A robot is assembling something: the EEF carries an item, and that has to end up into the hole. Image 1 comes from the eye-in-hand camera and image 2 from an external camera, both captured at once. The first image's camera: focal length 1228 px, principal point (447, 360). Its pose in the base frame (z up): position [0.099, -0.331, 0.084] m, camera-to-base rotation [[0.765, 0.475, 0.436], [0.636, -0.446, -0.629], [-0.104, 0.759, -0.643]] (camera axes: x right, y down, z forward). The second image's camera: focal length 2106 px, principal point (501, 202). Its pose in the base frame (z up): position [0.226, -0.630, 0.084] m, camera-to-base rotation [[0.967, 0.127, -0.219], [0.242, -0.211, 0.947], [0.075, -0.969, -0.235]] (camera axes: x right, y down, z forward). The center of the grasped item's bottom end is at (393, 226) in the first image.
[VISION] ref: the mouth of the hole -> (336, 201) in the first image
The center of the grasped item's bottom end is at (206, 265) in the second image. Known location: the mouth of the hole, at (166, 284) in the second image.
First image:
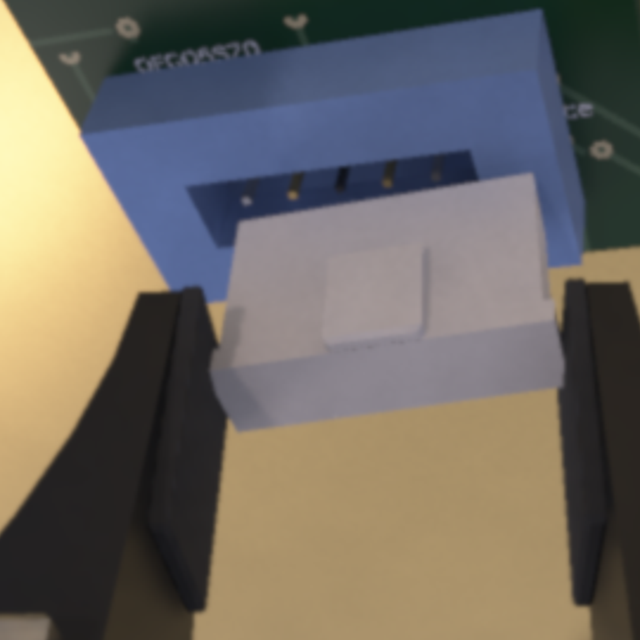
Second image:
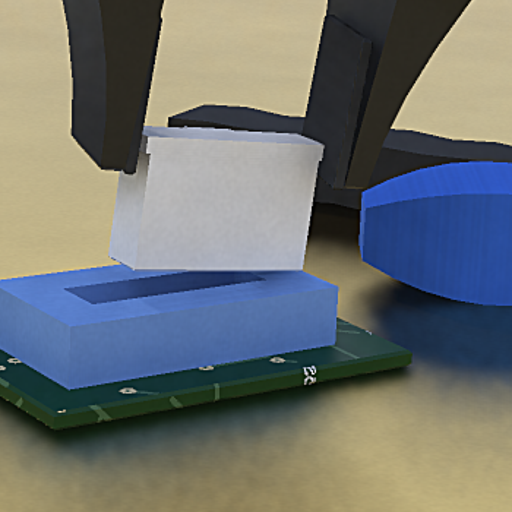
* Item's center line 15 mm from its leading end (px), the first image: (388, 363)
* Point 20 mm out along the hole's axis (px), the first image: (291, 388)
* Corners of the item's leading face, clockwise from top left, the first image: (239, 219), (532, 170), (545, 232), (265, 277)
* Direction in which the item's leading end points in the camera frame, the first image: [-0.01, -0.75, 0.67]
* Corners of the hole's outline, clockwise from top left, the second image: (62, 288), (234, 265), (266, 279), (92, 304)
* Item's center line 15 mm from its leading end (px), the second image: (223, 147)
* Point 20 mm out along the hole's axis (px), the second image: (172, 125)
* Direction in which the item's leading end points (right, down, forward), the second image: [-0.16, 0.97, 0.16]
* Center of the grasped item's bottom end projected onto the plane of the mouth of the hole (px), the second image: (206, 282)
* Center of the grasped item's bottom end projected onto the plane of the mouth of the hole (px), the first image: (396, 207)

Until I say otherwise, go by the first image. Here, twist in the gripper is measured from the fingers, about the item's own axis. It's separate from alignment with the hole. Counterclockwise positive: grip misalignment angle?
+11°

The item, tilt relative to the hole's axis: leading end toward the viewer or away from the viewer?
Away

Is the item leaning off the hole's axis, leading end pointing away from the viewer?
Yes

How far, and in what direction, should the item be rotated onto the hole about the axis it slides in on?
2 degrees counterclockwise

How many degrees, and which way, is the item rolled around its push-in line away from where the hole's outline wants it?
2° clockwise.

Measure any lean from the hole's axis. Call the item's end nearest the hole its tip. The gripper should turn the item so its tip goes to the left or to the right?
So the tip goes to the right.

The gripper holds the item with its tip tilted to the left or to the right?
The tip is tilted to the left.

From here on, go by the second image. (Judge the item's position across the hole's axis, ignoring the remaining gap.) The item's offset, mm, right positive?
4.8 mm

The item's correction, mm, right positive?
-4.8 mm
